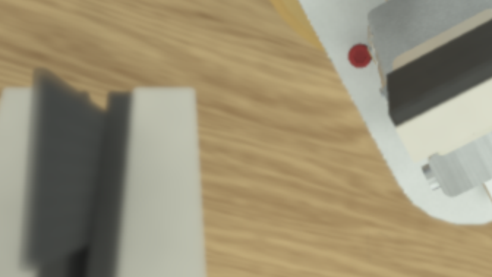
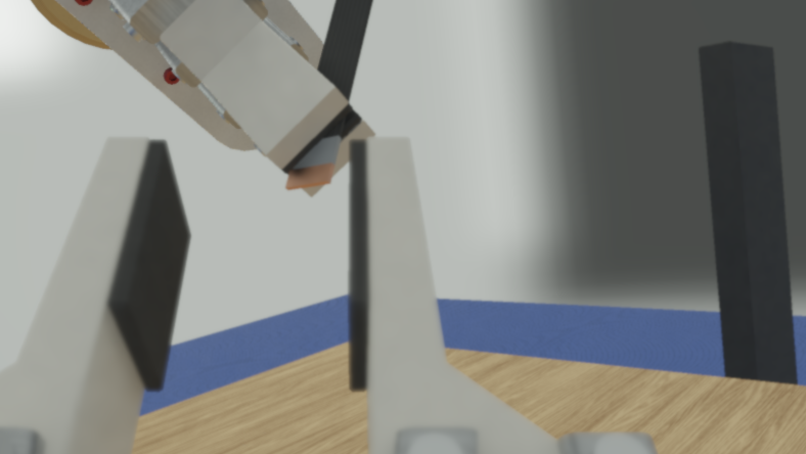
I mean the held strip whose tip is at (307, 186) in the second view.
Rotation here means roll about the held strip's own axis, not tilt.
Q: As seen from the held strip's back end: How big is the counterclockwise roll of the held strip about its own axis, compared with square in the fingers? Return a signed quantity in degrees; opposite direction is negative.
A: -4
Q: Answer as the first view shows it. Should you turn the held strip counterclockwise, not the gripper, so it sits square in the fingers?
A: yes
